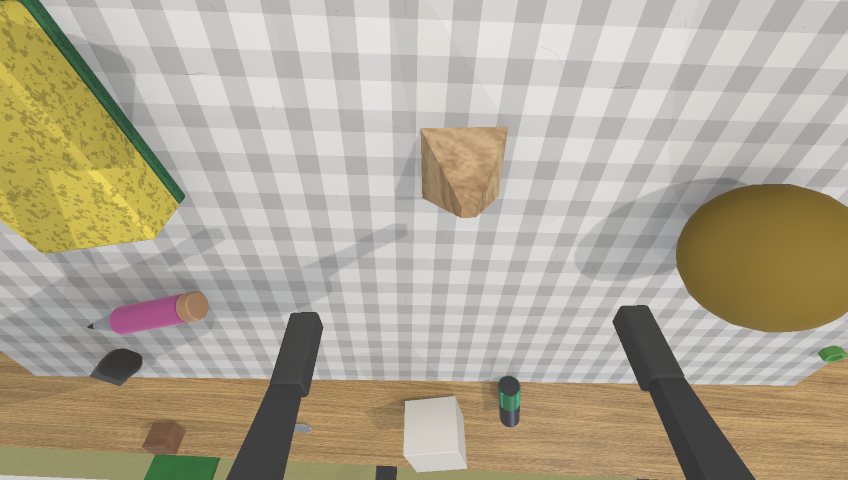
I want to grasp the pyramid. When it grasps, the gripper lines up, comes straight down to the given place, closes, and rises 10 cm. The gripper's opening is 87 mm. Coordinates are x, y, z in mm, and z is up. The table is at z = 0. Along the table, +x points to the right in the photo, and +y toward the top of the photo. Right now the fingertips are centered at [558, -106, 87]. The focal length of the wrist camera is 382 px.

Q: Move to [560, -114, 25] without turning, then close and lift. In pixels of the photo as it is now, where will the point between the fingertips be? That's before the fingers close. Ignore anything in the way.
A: [459, 205]

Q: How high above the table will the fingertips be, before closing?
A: 25 mm

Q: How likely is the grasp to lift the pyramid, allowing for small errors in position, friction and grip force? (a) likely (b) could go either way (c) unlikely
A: a
